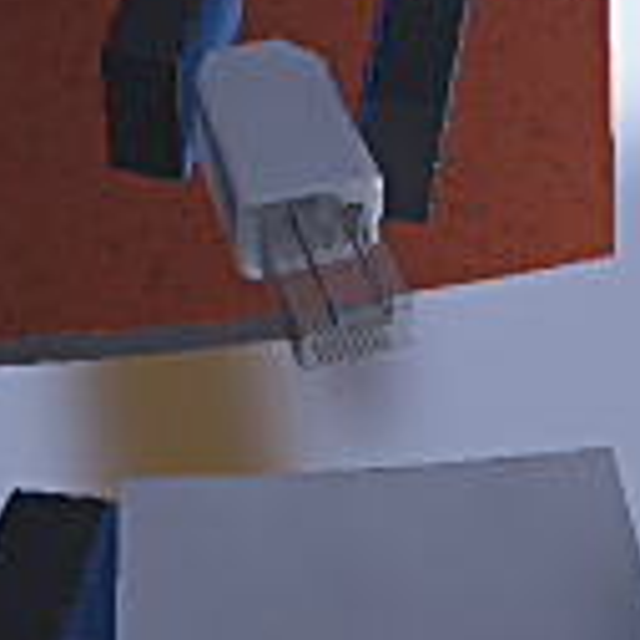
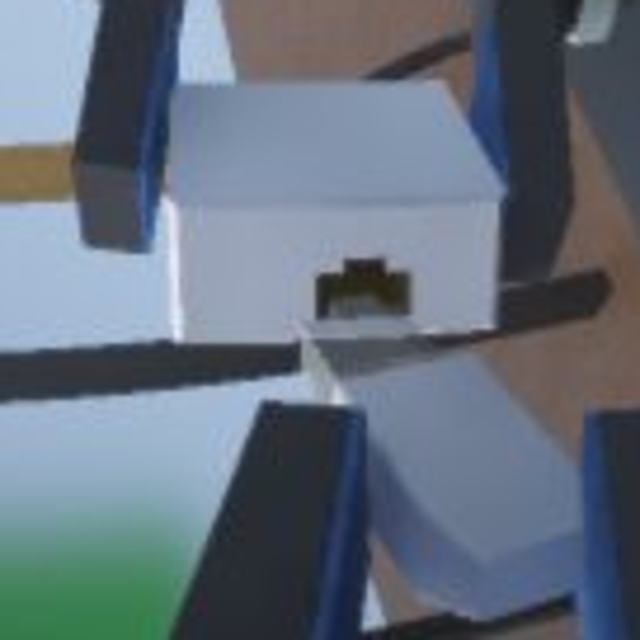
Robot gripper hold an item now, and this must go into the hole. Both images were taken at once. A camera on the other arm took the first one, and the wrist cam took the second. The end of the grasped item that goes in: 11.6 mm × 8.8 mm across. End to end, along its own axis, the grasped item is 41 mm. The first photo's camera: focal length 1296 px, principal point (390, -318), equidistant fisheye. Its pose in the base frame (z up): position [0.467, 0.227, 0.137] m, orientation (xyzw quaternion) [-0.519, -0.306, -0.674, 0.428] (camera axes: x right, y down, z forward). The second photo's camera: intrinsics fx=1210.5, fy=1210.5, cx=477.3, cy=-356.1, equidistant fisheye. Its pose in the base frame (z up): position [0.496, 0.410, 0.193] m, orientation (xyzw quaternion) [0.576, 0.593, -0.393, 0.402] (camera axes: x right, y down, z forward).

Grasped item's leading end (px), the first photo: (358, 340)
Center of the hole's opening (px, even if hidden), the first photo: (327, 535)
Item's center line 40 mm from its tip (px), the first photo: (247, 78)
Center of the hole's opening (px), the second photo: (364, 295)
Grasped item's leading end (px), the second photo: (349, 336)
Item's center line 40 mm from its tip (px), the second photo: (525, 566)
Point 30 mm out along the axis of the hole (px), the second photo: (406, 437)
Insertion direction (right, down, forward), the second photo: [-0.23, -0.03, 0.97]
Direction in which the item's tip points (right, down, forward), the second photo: [-0.45, -0.05, 0.89]
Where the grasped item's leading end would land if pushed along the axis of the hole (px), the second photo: (329, 256)
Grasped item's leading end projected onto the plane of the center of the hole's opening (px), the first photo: (379, 502)
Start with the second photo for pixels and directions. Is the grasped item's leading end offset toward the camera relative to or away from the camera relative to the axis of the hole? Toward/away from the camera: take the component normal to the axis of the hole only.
Toward
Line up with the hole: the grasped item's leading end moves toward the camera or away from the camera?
Away
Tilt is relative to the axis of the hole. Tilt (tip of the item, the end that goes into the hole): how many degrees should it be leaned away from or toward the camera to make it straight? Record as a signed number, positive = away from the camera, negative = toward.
4°
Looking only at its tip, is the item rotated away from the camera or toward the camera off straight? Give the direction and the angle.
Toward the camera, 4°
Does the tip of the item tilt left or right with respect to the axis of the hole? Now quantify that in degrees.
Left, 13°
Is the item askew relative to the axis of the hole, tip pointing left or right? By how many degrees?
Left, 13°
